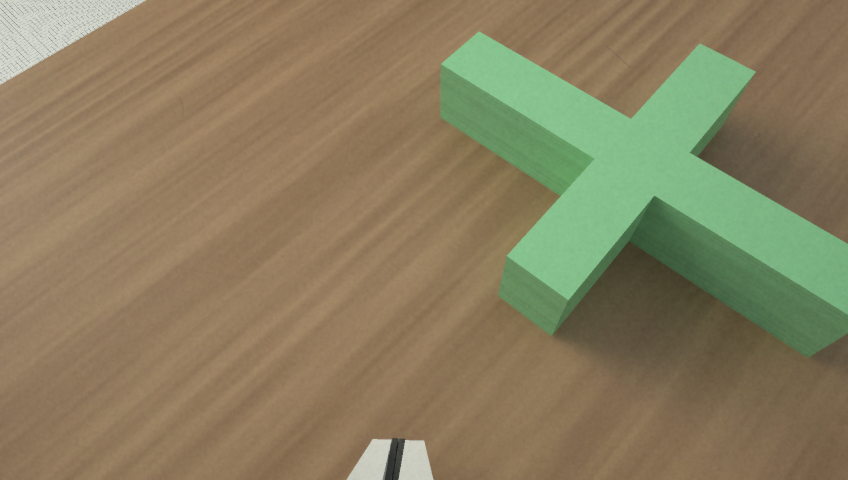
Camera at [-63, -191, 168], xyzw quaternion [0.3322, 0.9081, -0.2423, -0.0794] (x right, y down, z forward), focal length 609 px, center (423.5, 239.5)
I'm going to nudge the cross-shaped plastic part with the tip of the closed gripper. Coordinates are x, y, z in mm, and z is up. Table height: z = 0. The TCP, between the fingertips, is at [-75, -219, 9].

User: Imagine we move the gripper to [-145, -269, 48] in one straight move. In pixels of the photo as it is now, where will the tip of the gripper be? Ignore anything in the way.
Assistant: [481, 90]

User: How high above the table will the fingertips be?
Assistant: 48 mm

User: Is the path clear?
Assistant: Yes
